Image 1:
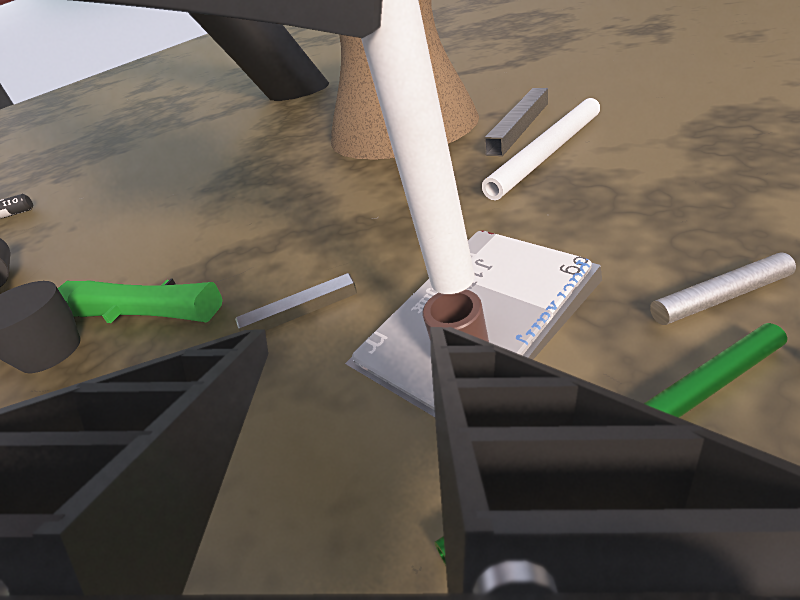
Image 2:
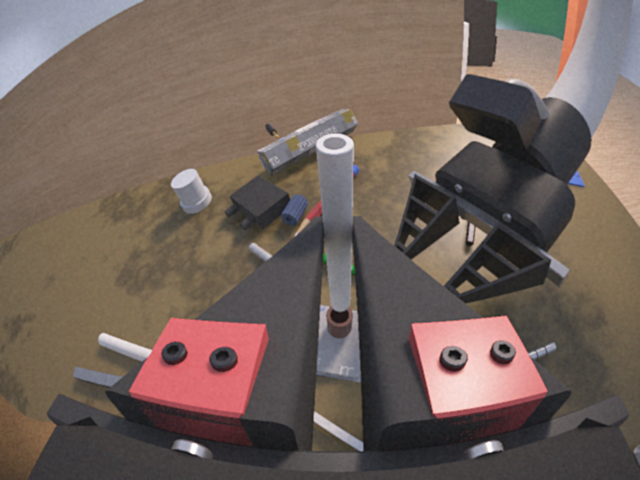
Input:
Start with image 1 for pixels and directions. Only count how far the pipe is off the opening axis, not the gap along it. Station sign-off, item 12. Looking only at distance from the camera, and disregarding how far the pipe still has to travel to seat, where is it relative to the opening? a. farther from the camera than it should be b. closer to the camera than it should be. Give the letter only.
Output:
b

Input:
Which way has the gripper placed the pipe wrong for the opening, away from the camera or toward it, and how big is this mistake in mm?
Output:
Toward the camera, 1.9 mm.

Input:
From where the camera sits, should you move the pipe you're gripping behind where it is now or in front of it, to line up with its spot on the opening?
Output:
Behind

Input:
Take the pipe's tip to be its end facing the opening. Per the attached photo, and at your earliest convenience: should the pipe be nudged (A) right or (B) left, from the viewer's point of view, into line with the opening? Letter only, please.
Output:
B

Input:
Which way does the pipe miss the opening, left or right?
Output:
right
